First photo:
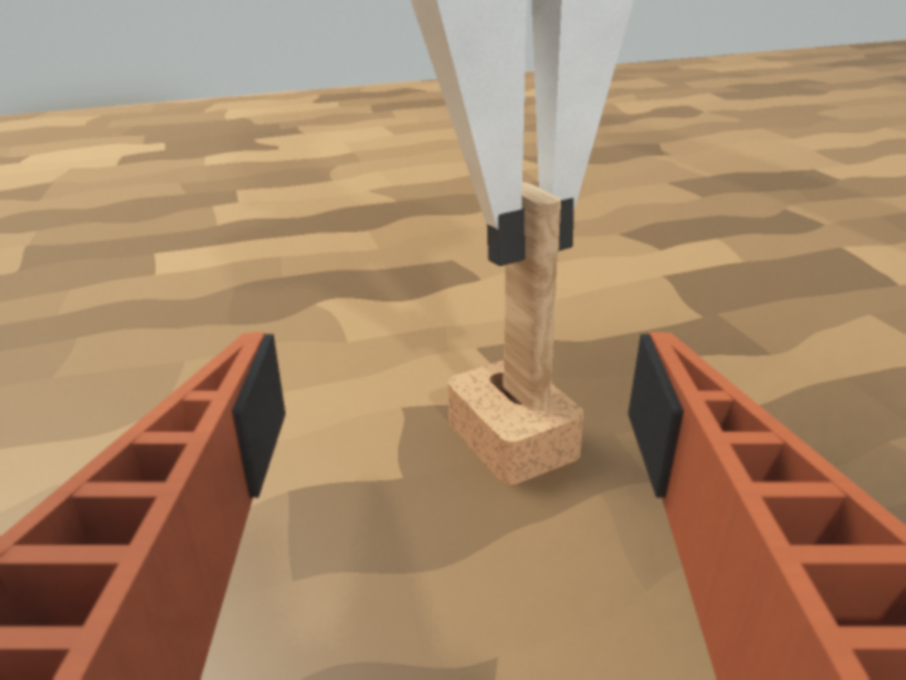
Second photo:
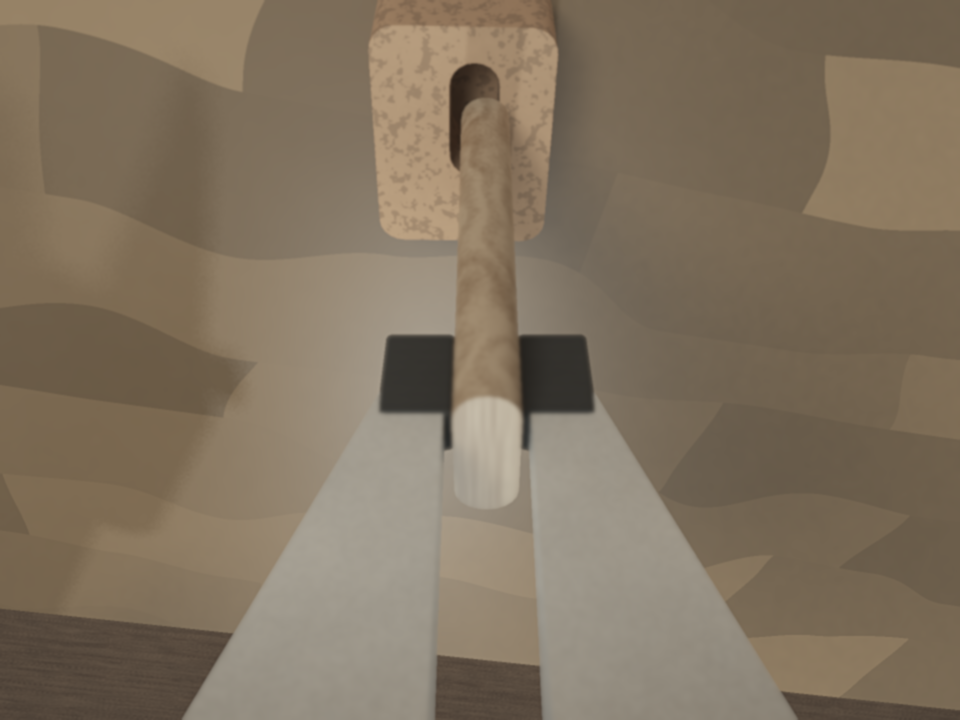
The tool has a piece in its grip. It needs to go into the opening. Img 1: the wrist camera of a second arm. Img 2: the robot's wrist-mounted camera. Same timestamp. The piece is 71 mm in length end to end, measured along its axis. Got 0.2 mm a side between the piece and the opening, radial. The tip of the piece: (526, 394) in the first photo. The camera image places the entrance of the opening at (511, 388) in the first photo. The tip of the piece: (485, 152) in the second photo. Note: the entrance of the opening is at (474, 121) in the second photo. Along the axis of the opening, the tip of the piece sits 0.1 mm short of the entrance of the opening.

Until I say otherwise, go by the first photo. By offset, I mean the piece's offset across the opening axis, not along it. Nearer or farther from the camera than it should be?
nearer
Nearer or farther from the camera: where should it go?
farther
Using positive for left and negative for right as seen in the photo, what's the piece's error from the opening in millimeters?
-5.1 mm
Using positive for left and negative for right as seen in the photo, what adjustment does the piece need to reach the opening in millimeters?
+5.1 mm
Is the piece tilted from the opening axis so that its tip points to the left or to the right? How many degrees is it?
0 deg
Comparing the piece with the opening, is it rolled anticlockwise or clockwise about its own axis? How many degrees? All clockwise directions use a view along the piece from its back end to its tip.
Anticlockwise, 1 deg
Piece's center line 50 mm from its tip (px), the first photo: (530, 259)
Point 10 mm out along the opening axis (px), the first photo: (511, 363)
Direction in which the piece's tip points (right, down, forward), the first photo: [0.02, 0.87, 0.50]
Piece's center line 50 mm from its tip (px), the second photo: (486, 341)
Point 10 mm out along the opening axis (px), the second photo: (473, 152)
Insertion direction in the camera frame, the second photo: [0.00, -0.69, 0.72]
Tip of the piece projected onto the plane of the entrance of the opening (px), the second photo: (485, 152)
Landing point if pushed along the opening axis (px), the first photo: (526, 395)
